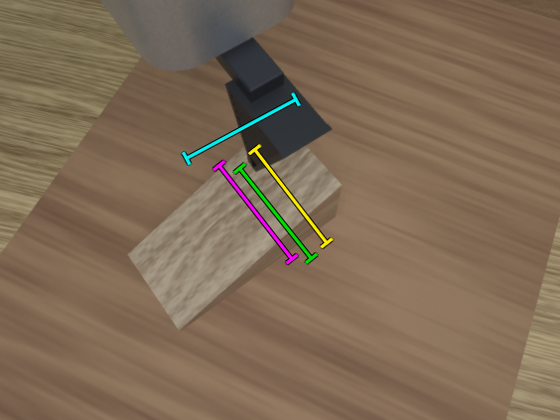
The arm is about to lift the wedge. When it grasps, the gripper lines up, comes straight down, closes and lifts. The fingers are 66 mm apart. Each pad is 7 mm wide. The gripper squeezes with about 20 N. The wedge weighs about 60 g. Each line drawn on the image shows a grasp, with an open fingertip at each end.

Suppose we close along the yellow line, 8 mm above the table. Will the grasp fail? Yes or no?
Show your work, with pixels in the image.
Open fingertips: [254, 149] and [326, 243]
Way in: clear.
The fingers overlap it by 28 mm from their tips.
Width at the pads: 48 mm
Once gripped, the pads press on it head-on.
Weight: about 60 g
Center of mass: [253, 211], 22 mm horizontally from the middle of where it's gripped
The pads can hold that.
Answer: No
